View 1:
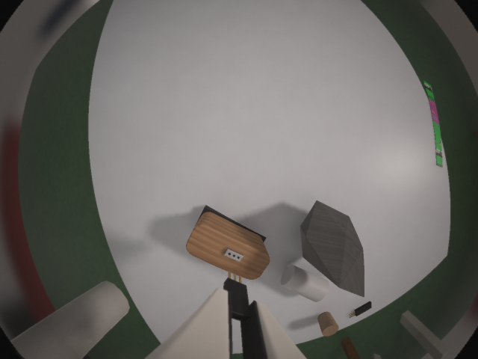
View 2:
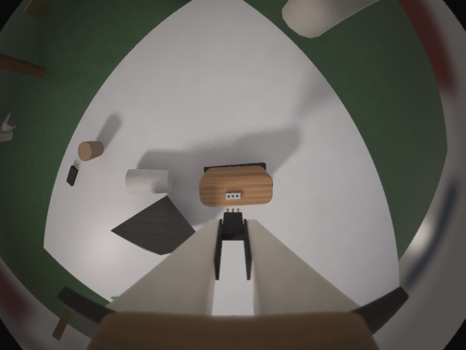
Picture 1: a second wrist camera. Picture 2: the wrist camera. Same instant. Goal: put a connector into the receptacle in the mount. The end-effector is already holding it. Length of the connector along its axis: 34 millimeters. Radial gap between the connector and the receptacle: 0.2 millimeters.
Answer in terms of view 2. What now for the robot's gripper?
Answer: Twist the connector 2.7° counterclockwise, as seen from its back end. Then push it straight in.
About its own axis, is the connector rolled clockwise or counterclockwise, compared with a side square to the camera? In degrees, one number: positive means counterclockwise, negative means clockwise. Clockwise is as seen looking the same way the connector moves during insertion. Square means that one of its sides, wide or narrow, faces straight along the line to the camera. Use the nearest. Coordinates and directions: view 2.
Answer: 0.0
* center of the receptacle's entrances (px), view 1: (233, 256)
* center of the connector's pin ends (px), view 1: (234, 274)
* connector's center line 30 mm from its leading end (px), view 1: (236, 311)
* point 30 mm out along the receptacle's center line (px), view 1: (234, 281)
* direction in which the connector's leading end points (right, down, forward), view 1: [-0.04, -0.07, 1.00]
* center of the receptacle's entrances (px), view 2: (232, 196)
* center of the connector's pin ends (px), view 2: (232, 209)
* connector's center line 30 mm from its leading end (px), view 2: (232, 233)
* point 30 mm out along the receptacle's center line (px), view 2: (232, 213)
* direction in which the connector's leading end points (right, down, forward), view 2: [0.00, -0.25, 0.97]
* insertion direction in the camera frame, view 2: [0.00, -0.25, 0.97]
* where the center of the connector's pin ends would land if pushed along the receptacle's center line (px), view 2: (232, 196)
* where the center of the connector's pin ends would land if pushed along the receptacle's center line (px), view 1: (233, 255)
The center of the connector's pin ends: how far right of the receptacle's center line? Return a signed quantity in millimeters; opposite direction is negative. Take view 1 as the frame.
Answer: 0.0
